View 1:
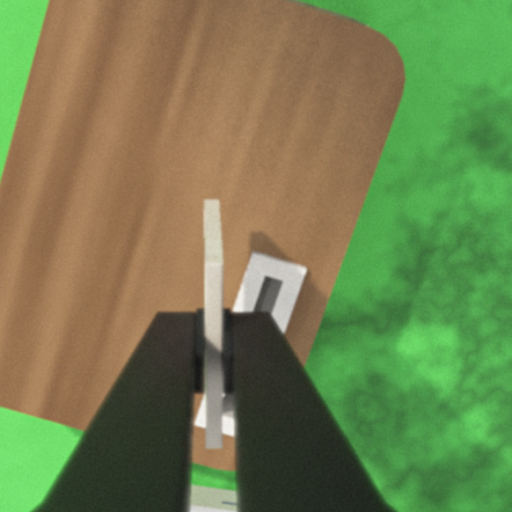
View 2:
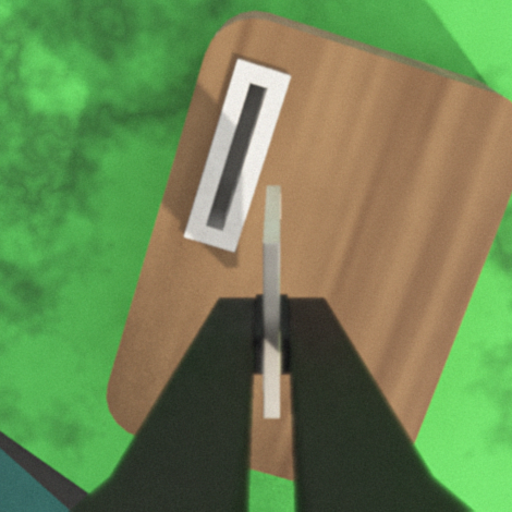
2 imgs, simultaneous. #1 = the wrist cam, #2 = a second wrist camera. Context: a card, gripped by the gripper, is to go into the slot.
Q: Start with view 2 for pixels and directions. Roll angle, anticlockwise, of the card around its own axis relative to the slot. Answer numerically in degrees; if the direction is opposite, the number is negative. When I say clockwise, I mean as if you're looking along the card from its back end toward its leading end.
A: +18
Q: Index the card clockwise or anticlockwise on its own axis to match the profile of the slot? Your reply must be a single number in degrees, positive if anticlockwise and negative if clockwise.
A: -18
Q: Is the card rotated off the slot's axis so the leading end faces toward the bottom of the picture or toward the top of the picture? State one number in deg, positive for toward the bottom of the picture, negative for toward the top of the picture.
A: 0
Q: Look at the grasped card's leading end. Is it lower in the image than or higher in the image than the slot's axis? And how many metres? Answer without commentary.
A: 0.0146 m lower
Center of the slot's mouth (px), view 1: [249, 348]
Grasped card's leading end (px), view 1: [211, 277]
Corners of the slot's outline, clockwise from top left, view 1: [265, 275], [283, 280], [235, 419], [217, 414]
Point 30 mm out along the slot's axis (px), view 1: [257, 431]
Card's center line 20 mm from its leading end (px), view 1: [213, 324]
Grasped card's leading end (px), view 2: [273, 259]
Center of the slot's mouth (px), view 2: [236, 158]
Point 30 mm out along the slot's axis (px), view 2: [228, 203]
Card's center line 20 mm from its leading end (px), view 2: [272, 301]
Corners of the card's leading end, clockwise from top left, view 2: [266, 185], [280, 185], [279, 330], [267, 330]
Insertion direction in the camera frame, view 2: [0.00, -0.26, 0.97]
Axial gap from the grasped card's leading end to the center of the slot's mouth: 0.0083 m
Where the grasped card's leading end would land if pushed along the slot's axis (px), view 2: [273, 244]
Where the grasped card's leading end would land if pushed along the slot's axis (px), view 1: [211, 261]
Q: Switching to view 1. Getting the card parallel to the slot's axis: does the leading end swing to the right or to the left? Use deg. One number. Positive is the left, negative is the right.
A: -1
